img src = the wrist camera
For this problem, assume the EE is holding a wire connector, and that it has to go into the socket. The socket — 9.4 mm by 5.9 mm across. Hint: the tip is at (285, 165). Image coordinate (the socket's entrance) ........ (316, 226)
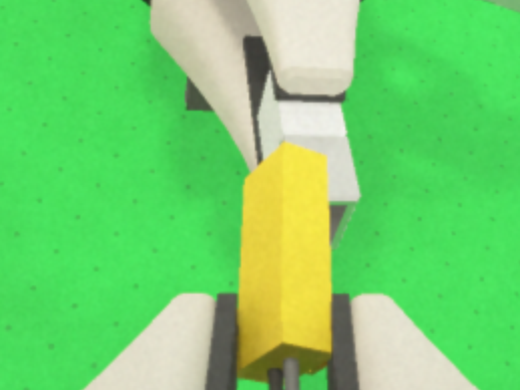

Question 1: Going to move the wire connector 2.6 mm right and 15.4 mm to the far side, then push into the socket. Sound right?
Not yet. Swing the wire connector's rear end 8° right and 3° to the near side, pivoting on its tip. Twist it 19° counterclockwise, as seen from its rear end. Then make that move, and push it straight in.
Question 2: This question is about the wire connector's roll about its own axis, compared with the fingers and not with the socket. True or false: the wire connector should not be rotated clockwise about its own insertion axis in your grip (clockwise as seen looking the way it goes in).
True
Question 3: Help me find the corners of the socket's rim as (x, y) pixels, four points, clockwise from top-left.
(301, 204), (347, 205), (330, 245), (287, 246)
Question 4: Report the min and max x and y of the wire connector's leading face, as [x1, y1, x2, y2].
[244, 138, 327, 190]
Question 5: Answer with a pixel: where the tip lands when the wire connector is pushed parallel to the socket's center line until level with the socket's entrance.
(283, 157)
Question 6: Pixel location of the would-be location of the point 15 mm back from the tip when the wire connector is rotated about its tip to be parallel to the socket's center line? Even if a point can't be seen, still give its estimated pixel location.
(303, 286)
